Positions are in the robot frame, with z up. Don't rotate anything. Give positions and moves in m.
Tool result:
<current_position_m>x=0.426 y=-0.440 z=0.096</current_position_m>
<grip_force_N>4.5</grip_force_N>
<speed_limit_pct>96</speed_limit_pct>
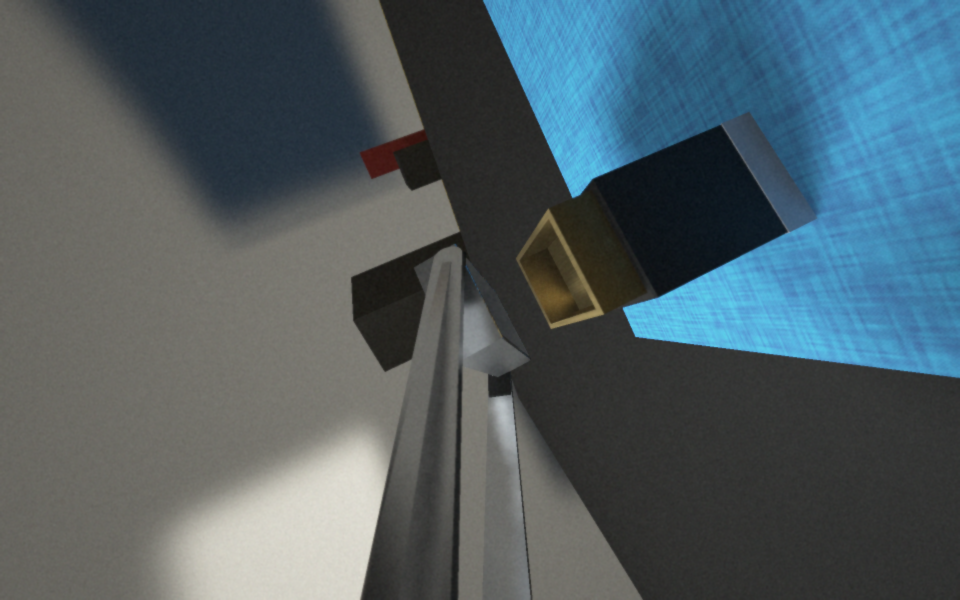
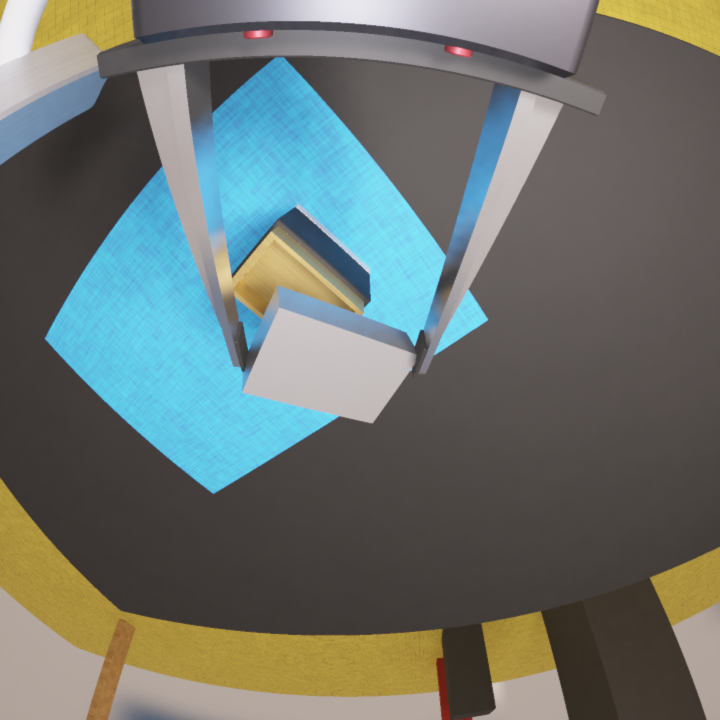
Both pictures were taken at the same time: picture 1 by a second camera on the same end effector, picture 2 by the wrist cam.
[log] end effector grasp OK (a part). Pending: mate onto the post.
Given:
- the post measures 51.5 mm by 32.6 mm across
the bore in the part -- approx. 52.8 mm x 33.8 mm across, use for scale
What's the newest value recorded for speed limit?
96%
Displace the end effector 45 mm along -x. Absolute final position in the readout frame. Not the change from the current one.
x=0.381 y=-0.440 z=0.096
